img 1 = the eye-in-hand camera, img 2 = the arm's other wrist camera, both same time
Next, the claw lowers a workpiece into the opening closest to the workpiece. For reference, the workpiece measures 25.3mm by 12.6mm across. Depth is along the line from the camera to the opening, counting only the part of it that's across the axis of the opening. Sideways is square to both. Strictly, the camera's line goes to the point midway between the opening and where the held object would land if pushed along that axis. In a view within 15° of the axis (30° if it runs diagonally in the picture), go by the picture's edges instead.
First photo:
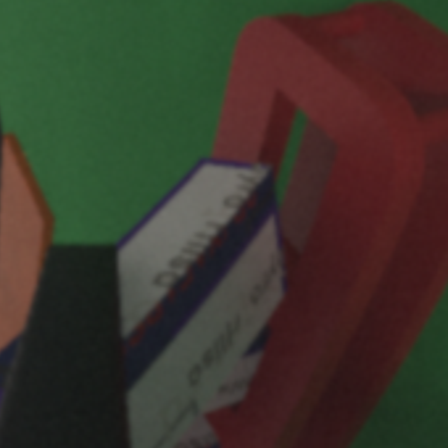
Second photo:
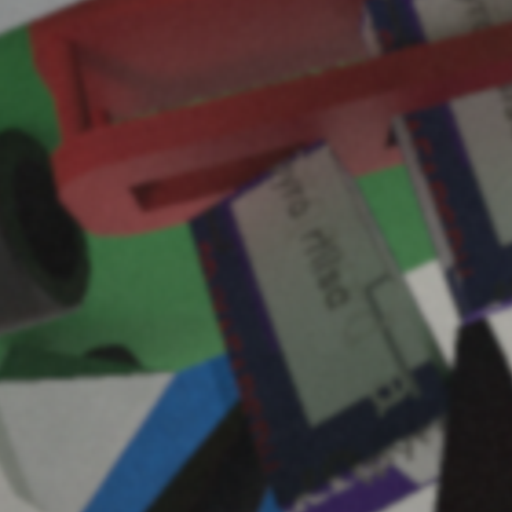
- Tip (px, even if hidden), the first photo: (247, 224)
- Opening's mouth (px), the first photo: (285, 188)
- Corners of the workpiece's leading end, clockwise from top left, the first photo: (206, 158), (271, 166), (286, 285), (225, 274)
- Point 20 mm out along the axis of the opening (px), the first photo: (178, 216)
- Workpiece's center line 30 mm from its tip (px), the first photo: (149, 341)
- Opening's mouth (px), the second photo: (224, 178)
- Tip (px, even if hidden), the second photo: (273, 200)
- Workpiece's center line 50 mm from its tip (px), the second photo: (375, 451)
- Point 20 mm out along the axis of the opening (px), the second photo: (258, 297)
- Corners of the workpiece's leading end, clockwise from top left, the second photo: (190, 218), (320, 139), (354, 182), (228, 258)
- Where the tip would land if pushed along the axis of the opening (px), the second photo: (263, 168)
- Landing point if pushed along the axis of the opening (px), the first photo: (275, 216)

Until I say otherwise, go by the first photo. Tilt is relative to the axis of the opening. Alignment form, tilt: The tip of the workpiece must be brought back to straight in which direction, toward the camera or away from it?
The tip must be brought back 21° toward the camera.

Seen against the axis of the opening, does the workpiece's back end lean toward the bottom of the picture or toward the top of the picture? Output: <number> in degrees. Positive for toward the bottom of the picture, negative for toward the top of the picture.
+25

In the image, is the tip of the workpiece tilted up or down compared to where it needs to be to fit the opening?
up

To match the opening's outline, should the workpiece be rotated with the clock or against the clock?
with

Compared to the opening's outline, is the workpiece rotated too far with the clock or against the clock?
against

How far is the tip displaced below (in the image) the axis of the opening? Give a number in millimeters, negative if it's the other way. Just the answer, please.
+4.1

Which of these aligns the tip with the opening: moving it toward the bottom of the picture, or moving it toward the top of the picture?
Up

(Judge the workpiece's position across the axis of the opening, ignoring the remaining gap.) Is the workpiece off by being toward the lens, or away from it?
Away from the lens, 5.1 mm.

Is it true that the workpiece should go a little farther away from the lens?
No
